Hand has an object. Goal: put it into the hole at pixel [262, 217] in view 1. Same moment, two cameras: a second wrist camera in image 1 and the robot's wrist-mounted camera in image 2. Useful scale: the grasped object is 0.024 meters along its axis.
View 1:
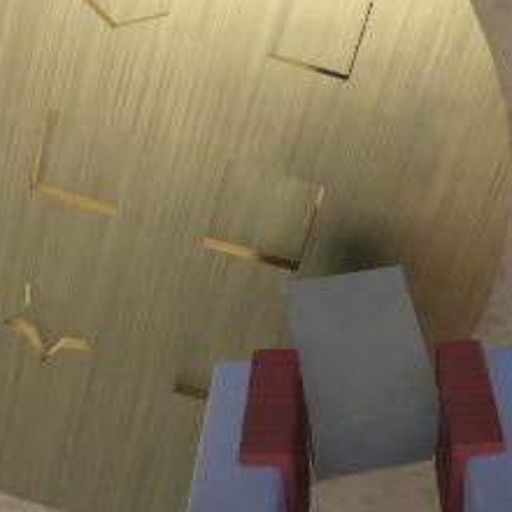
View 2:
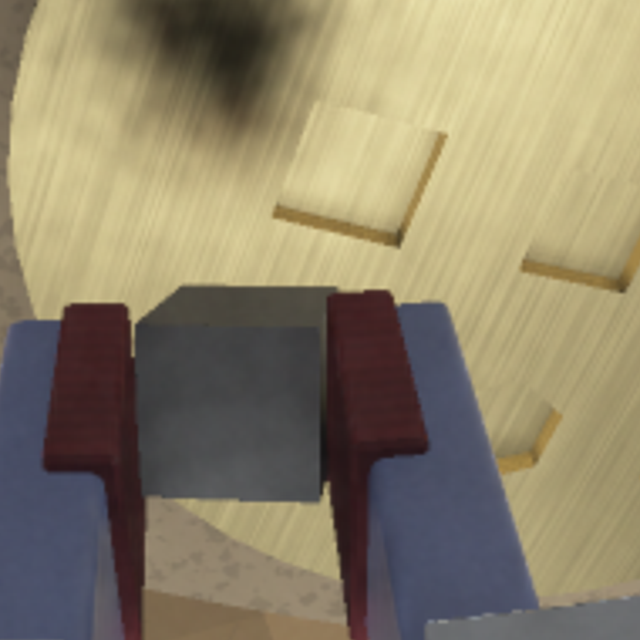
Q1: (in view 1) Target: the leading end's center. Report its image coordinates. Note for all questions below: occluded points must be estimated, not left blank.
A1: x=343, y=307

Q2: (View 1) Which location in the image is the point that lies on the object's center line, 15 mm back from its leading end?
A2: x=363, y=391

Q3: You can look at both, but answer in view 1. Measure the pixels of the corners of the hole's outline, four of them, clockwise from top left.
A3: x=227, y=159, x=324, y=187, x=296, y=272, x=203, y=245

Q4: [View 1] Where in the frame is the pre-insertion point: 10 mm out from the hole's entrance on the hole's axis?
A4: x=258, y=240

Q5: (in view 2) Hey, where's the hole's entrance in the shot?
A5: x=359, y=176

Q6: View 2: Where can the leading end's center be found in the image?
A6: x=260, y=361

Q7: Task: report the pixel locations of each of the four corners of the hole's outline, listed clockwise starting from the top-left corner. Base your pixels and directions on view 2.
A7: x=315, y=99, x=448, y=134, x=399, y=248, x=270, y=217

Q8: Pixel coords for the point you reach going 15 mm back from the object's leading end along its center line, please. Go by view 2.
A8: x=240, y=393

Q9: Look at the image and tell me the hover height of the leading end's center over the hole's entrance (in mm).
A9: 37.5

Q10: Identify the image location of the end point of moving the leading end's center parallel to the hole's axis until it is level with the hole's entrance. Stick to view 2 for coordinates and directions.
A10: x=248, y=192

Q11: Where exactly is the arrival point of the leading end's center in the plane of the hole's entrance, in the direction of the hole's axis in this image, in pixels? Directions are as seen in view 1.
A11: x=341, y=206

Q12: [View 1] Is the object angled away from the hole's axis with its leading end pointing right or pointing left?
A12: left

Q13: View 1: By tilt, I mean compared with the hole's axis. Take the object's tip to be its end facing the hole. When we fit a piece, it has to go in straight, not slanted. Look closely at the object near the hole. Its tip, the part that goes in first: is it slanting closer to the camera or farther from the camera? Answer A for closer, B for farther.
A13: A

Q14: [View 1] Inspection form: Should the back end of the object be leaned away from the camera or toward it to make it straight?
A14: The back end should be leaned 24° toward the camera.

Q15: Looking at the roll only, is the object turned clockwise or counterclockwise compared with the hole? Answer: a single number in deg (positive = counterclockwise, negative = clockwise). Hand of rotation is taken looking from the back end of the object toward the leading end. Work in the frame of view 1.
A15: 20

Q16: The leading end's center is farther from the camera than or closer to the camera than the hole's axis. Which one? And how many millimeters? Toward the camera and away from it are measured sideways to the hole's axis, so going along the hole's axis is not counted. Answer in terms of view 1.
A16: 3.5 mm closer

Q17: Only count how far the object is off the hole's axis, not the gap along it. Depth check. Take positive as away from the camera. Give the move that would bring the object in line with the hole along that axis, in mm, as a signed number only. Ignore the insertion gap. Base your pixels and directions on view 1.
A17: +3.5

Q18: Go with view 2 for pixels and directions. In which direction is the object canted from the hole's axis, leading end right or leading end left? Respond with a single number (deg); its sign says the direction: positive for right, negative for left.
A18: 6

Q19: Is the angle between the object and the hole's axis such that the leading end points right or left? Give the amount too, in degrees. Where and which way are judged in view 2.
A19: 6° right
